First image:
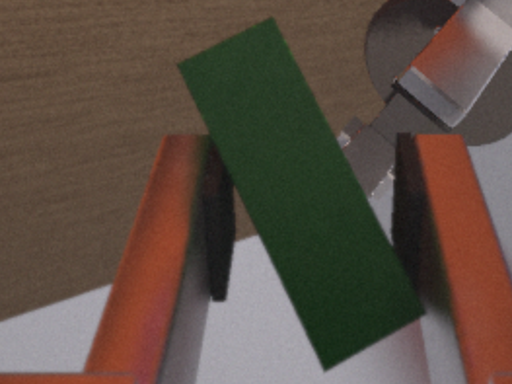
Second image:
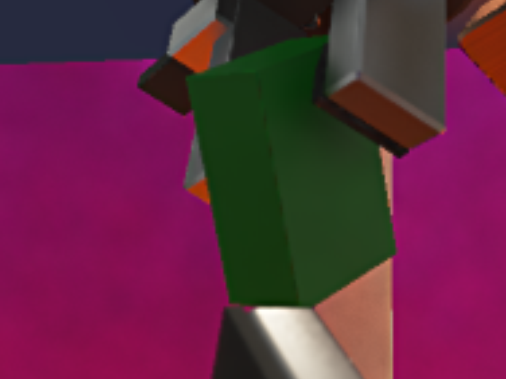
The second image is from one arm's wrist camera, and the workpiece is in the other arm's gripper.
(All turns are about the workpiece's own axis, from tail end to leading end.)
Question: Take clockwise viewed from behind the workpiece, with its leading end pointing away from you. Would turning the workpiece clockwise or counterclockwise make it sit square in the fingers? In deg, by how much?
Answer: clockwise, 27°
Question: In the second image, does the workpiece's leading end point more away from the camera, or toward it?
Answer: toward
